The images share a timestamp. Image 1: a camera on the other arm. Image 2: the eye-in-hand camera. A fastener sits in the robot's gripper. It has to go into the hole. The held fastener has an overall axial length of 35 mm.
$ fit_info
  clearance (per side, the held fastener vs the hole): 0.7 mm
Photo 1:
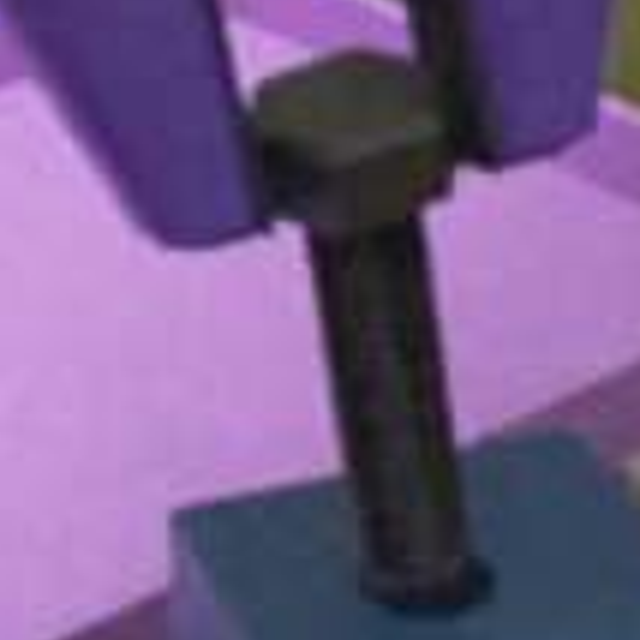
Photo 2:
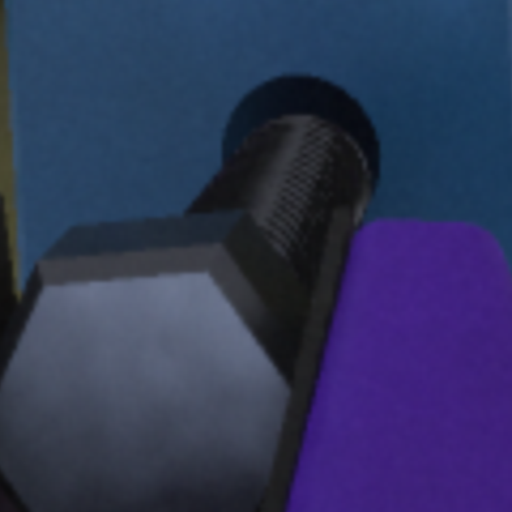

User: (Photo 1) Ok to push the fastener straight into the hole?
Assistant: Not yet. Tilt the fastener's tail end 8° right and 3° away from the camera, pivoting on its tip. Move the fastener 1 mm right and 1 mm toward the camera. Then guide it straight in.
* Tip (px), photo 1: [413, 553]
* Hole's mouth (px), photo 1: [426, 580]
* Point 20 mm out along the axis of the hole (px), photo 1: [433, 320]
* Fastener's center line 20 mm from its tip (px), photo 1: [375, 302]
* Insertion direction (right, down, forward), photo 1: [0.07, 0.82, 0.57]
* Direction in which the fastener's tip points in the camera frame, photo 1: [0.21, 0.78, 0.58]
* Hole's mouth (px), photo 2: [300, 157]
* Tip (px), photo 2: [301, 183]
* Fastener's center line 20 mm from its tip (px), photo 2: [223, 297]
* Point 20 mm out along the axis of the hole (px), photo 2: [162, 262]
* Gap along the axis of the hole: 2 mm
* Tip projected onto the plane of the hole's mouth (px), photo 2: [311, 176]
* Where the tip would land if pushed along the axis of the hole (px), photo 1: [413, 573]
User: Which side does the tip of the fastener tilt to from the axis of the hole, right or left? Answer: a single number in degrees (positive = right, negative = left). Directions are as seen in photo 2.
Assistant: -8
